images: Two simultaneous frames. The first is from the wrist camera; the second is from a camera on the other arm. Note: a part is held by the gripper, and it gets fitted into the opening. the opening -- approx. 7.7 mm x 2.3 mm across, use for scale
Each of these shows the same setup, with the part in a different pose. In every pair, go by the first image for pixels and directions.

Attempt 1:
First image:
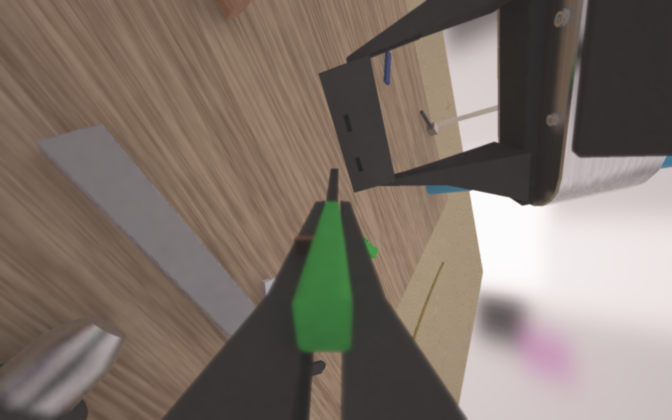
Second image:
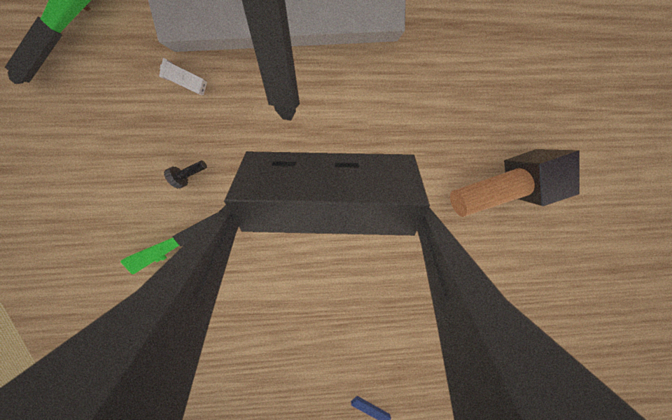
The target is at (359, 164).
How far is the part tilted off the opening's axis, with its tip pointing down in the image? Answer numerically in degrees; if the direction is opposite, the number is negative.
-1
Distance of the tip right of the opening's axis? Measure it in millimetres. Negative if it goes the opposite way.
-12.1
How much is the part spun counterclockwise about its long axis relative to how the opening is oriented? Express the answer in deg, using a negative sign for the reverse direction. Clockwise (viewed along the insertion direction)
-17
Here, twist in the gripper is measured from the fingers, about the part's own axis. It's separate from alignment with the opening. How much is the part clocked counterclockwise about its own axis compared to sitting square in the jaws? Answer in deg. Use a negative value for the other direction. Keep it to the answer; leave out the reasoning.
0
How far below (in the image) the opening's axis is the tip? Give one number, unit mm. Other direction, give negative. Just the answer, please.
+3.2
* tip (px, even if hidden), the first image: (334, 175)

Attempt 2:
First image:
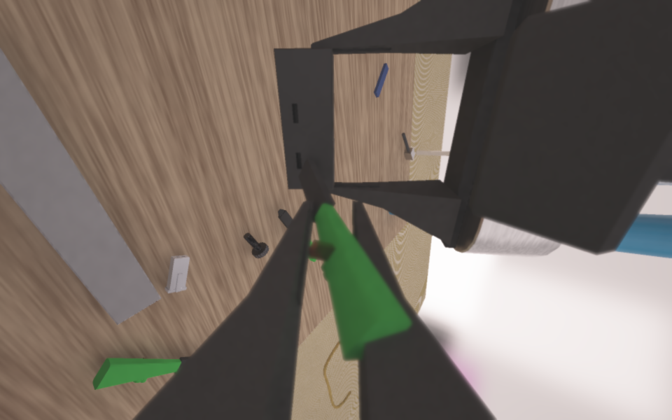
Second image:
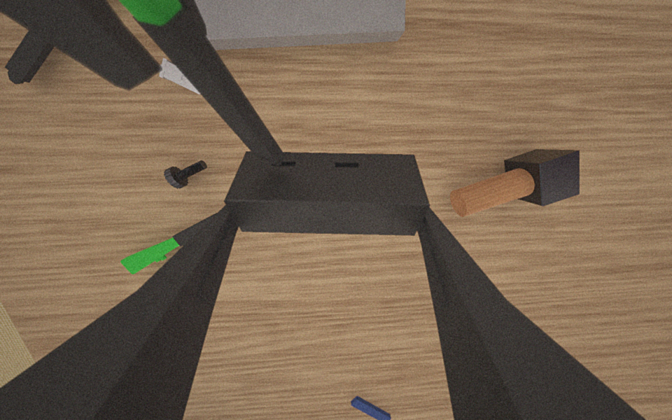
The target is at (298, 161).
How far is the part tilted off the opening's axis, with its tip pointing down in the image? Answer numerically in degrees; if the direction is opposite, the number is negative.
-10
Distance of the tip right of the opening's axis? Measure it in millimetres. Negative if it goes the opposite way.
+2.8
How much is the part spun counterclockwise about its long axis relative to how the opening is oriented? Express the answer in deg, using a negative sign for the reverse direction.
-29
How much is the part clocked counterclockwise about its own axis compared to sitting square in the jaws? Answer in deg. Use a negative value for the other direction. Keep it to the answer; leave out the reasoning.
-31
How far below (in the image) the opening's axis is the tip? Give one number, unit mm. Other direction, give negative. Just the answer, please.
+1.2
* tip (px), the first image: (304, 164)

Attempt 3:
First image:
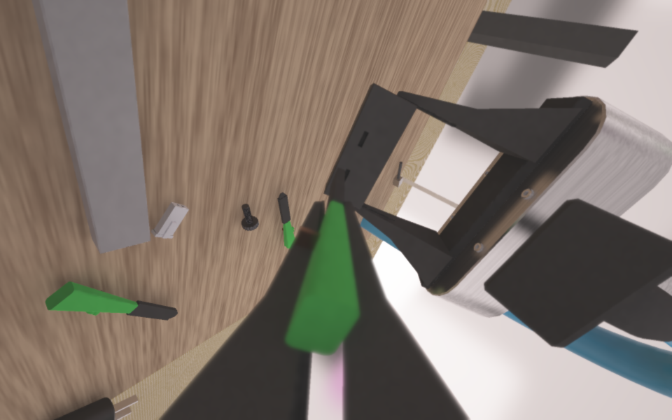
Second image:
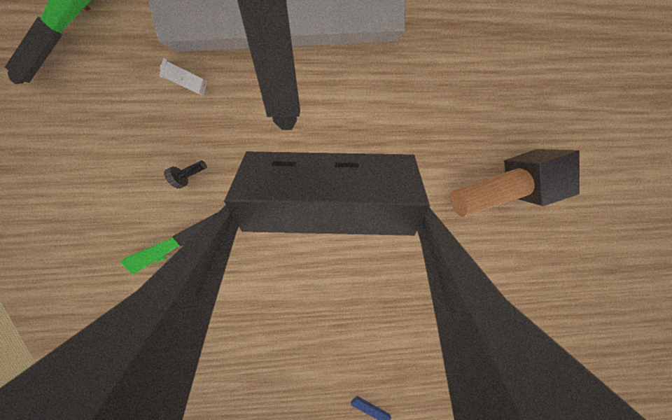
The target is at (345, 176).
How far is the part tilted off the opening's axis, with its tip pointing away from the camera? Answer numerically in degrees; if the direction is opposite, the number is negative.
0
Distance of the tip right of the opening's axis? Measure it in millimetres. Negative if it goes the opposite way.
-3.7
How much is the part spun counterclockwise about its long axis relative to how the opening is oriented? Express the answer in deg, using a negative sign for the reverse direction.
+3
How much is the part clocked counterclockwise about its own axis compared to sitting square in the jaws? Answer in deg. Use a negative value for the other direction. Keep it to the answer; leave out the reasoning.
-22
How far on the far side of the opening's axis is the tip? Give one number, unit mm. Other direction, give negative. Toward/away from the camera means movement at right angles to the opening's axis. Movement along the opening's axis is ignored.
-3.5
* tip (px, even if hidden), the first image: (338, 174)

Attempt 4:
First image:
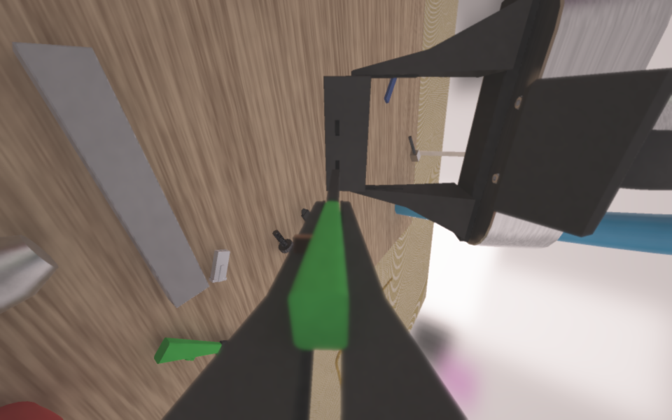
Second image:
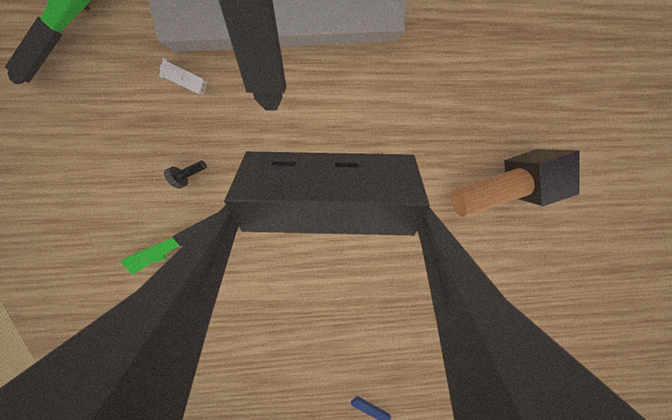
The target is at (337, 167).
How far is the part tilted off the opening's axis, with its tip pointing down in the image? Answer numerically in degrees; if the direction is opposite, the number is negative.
0
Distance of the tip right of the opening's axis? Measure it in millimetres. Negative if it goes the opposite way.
0.0
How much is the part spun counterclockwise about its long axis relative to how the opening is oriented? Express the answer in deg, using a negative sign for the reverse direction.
0
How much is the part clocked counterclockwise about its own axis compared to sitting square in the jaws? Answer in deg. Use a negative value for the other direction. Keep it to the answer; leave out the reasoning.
0
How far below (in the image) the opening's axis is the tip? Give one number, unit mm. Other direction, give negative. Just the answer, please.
0.0
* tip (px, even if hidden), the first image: (336, 176)

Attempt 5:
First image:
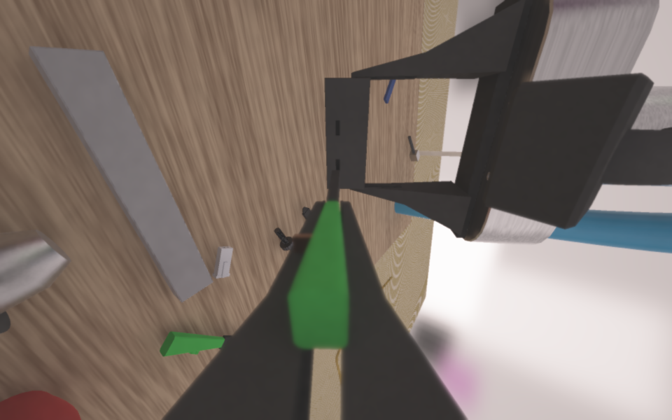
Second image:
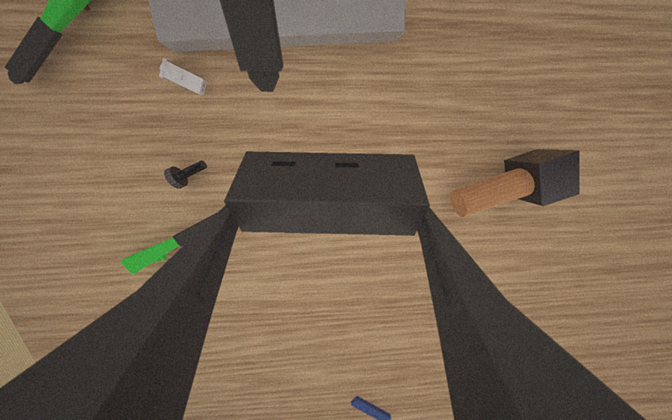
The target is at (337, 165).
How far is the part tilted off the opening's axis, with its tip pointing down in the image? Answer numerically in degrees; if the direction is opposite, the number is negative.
0
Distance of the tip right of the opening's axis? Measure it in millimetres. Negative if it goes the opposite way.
-0.1
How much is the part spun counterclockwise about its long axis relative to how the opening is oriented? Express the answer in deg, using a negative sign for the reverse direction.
0
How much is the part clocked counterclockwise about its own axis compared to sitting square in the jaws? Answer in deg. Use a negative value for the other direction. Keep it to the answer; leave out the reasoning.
0
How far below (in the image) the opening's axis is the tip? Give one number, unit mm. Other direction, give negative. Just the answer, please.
0.0
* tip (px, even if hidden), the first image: (336, 176)
